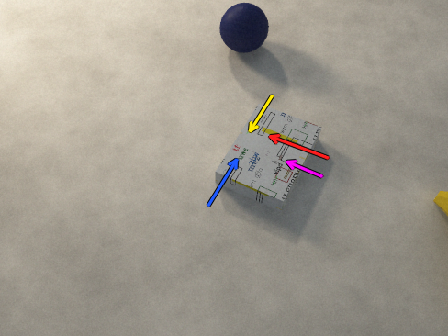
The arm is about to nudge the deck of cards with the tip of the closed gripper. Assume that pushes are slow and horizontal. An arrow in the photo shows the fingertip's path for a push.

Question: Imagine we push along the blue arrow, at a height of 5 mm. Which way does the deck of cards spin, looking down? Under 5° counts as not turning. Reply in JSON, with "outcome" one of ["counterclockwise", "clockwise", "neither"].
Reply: {"outcome": "clockwise"}
